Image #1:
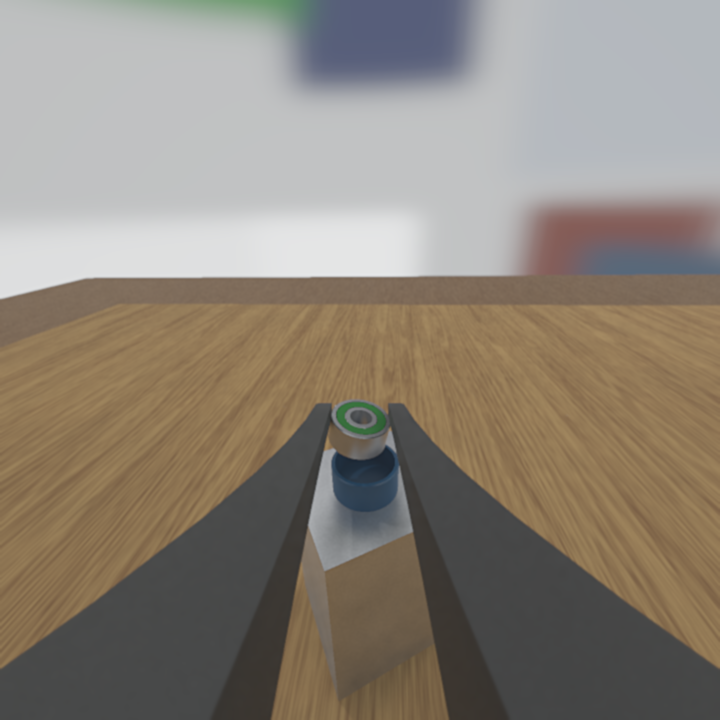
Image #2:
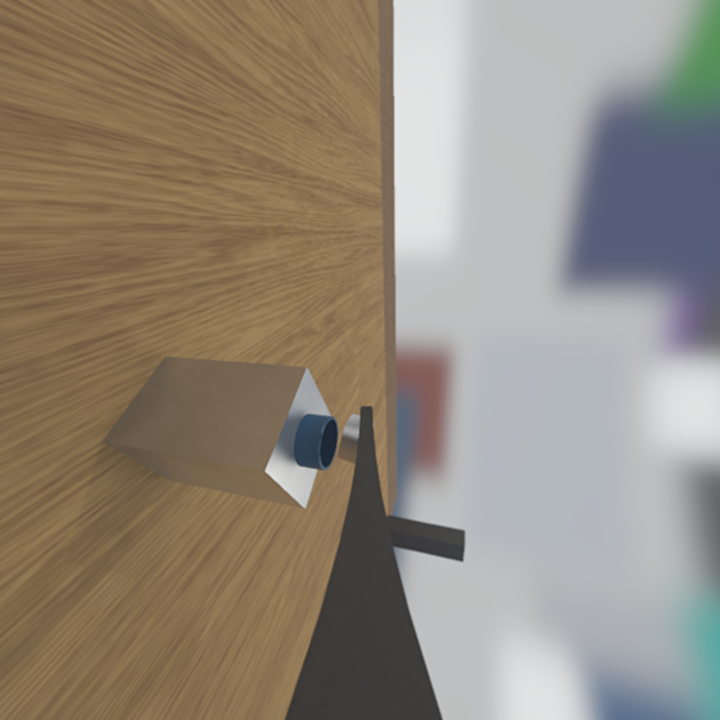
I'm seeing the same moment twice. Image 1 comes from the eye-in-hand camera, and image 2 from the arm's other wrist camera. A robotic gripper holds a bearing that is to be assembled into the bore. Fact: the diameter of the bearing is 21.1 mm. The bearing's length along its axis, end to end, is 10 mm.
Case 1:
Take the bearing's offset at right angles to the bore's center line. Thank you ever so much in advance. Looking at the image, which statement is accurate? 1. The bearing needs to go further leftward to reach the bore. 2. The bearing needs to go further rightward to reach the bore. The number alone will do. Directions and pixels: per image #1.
2
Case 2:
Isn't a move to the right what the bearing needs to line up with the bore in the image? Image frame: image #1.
Yes
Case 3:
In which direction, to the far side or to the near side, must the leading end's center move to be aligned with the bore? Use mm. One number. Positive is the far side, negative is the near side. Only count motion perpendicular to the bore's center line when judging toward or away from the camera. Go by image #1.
-3.3
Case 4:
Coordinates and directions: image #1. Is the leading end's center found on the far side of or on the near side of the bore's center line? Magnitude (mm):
3.3 mm to the far side
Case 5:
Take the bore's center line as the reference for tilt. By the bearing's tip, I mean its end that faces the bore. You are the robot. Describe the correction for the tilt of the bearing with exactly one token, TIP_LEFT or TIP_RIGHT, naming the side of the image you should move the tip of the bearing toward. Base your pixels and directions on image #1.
TIP_RIGHT
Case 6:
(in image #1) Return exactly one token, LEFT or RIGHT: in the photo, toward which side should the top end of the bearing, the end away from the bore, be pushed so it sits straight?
LEFT
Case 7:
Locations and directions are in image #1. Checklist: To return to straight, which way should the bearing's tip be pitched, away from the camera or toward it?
The tip should be pitched 4° toward the camera.
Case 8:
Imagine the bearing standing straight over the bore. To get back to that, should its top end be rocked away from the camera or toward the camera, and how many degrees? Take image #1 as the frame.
Away from the camera, 4 degrees.
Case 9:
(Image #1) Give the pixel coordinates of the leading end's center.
(356, 437)
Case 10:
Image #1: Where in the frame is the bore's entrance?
(364, 460)
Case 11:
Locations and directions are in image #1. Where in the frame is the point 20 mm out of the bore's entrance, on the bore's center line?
(363, 414)
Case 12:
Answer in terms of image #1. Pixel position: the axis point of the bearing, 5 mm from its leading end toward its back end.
(359, 426)
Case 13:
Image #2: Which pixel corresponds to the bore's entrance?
(329, 443)
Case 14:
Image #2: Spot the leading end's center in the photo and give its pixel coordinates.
(347, 436)
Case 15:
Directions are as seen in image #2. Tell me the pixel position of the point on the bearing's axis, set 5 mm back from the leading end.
(357, 439)
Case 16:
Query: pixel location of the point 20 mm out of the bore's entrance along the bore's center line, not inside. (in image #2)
(371, 449)
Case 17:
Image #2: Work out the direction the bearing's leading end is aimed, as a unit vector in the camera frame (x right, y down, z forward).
[-0.94, -0.25, 0.24]
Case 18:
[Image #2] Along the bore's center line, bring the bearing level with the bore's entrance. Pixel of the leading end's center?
(331, 434)
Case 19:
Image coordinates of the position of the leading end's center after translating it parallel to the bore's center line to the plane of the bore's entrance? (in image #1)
(357, 454)
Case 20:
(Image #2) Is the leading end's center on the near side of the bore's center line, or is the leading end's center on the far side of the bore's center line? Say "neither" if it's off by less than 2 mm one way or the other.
neither
